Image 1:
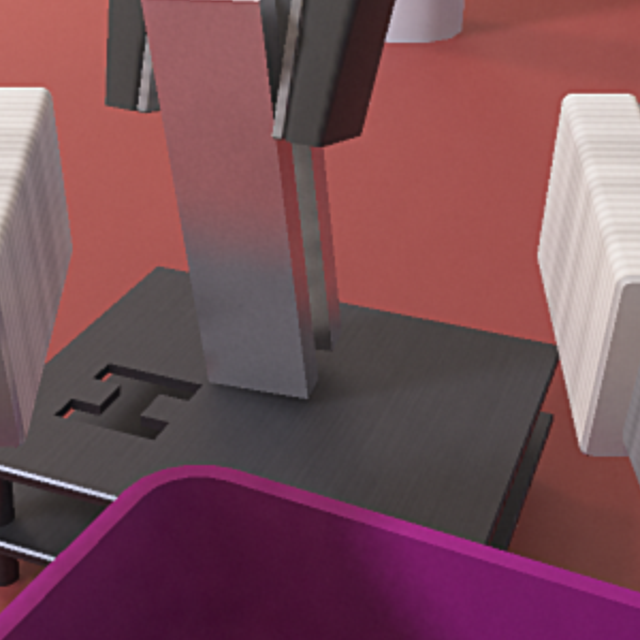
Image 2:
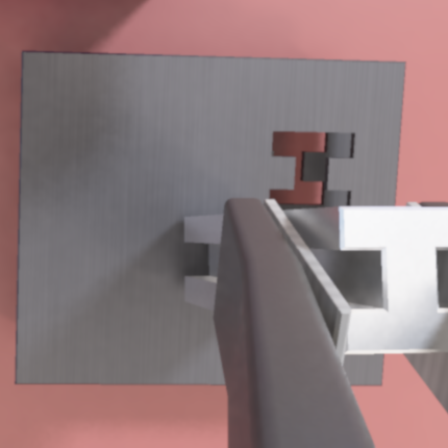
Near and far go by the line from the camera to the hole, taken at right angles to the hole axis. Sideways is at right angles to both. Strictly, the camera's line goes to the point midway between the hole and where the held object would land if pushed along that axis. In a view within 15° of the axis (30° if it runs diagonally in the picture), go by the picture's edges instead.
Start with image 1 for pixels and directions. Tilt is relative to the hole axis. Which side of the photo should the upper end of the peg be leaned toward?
The right.

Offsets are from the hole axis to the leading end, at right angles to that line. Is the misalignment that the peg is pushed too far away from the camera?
Yes

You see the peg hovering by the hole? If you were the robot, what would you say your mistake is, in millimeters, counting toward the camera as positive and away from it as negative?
-8.9 mm

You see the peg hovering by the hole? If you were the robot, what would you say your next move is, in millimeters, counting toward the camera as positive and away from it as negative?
+8.9 mm

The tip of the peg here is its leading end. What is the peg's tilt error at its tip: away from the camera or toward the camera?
The tip is off by 9° away from the camera.

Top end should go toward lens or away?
away

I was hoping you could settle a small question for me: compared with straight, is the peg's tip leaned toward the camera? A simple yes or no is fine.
No

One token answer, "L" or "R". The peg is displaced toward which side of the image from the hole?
R

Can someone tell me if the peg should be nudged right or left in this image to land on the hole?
It should be nudged left.

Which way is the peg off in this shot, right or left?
It's off to the right.
